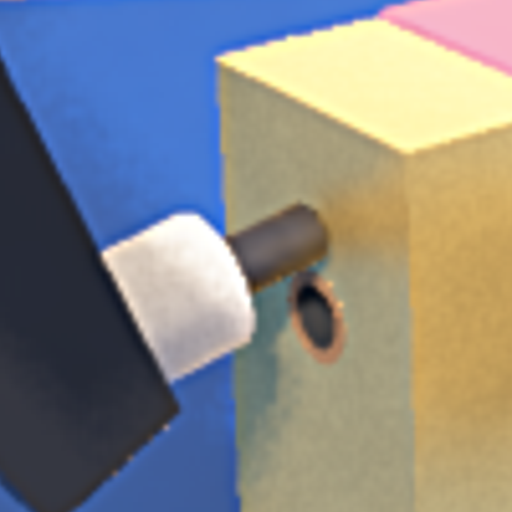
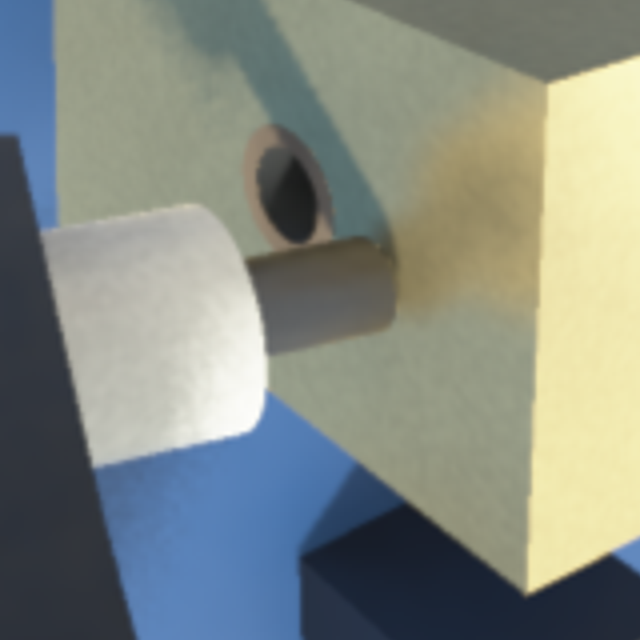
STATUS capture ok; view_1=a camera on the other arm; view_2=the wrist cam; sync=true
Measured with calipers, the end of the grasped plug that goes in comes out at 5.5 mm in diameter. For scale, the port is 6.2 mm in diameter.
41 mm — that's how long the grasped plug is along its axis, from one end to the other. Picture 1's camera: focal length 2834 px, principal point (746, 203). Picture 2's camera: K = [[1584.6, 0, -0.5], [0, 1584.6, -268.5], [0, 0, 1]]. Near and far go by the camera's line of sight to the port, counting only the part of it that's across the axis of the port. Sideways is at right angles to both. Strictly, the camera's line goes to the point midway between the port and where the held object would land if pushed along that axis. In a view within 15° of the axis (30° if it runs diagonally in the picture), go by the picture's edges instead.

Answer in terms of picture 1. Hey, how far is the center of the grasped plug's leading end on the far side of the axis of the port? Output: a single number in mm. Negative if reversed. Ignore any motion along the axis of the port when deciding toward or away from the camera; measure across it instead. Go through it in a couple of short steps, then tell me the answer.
Picture 1: tip at (316, 227), port at (316, 316)
Picture 2: tip at (382, 280), port at (286, 194)
Let g be the gap along the axis, d the offset away from picture 1's camera, and s the offset downward in picture 1
s ≈ -7.6 mm
In picture 1 it looks -2.4 mm out along the axis: 0.87 g + 0.5 d + 0.01 s = -2.4
In picture 2 it looks 6.2 mm across the axis (down is positive): -1.0 d - 0.08 s = 6.2
Solving: g = 0.5 mm, d = -5.6 mm
Final answer: -5.6

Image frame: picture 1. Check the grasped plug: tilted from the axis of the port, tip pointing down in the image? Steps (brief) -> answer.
Tip at (316, 227)
10 mm back along its center line: (221, 274)
If it were straight, that would be at (219, 256)
The difference has a component of 18.4 px down in the image
At about 11.63 px/mm, that's 18.4 / 11.63 = 1.6 mm
Its back end leans asin(1.6 / 10) = 9° that way, so its tip points up in the image
Final answer: No

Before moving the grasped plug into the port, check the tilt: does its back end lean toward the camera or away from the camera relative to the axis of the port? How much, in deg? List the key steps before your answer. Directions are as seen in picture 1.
Tip at (316, 227)
10 mm back along its center line: (221, 274)
If it were straight, that would be at (219, 256)
The difference has a component of 5.0 px away from the camera
At about 5.59 px/mm, that's 5.0 / 5.59 = 0.9 mm
Its back end leans asin(0.9 / 10) = 5° that way, so its tip points toward the camera
Final answer: Away, 5°
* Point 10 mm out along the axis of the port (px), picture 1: (220, 347)
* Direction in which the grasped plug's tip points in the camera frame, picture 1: [0.74, -0.41, 0.54]
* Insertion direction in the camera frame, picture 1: [0.74, -0.24, 0.62]
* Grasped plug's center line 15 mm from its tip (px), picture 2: (148, 329)
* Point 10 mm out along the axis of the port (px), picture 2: (158, 234)
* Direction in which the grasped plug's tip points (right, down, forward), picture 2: [0.95, -0.07, 0.32]
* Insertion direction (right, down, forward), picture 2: [0.87, -0.10, 0.48]
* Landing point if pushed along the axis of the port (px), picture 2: (388, 278)
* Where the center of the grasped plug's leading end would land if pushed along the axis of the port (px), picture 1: (321, 225)

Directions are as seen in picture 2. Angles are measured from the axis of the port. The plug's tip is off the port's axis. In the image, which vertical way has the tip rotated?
Down

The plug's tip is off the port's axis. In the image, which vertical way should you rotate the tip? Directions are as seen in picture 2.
Up
